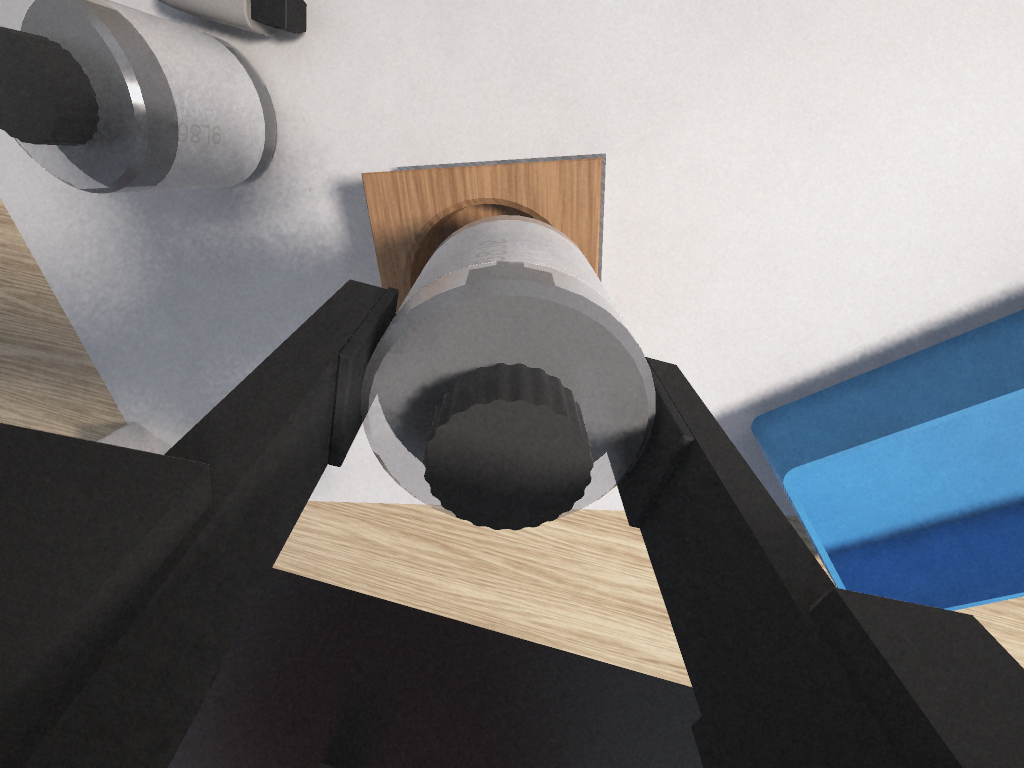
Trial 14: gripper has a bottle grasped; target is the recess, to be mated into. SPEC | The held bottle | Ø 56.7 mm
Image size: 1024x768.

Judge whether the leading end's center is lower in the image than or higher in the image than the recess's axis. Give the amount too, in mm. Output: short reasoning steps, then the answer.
Leading end at x=508, y=307, recess at x=489, y=295
Gap along the axis ≈ 19.5 mm
Pushed straight in, it lands at x=517, y=291
Its miss has a component of 5.5 px up in the image
Scale that way ≈ 2.71 px/mm
Offset = 5.5 / 2.71 = 2.0 mm
Final answer: Higher, 2.0 mm

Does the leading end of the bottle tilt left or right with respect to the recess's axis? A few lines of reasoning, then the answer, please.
Leading end at x=508, y=307
50 mm back along its center line: x=508, y=385
If it were straight, that would be at x=467, y=371
The difference has a component of 39.2 px right
At about 4.42 px/mm, that's 39.2 / 4.42 = 8.9 mm
Its tail end leans asin(8.9 / 50) = 10° that way, so its leading end points left
Final answer: Left

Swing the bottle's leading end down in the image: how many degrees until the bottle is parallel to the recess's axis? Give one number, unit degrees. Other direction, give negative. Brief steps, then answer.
Leading end at x=508, y=307
50 mm back along its center line: x=508, y=385
If it were straight, that would be at x=467, y=371
The difference has a component of 13.1 px down in the image
At about 4.07 px/mm, that's 13.1 / 4.07 = 3.2 mm
Its tail end leans asin(3.2 / 50) = 4° that way, so its leading end points up in the image
Final answer: 4

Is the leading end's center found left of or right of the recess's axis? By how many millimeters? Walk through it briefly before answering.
Leading end at x=508, y=307, recess at x=489, y=295
Gap along the axis ≈ 19.5 mm
Pushed straight in, it lands at x=517, y=291
Its miss has a component of 28.0 px right
Scale that way ≈ 2.7 px/mm
Offset = 28.0 / 2.7 = 10.4 mm
Final answer: Right, 10.4 mm

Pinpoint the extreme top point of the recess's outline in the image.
x=488, y=204

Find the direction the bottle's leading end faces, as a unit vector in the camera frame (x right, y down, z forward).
[0.00, -0.50, 0.87]

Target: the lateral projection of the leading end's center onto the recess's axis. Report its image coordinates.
x=476, y=311
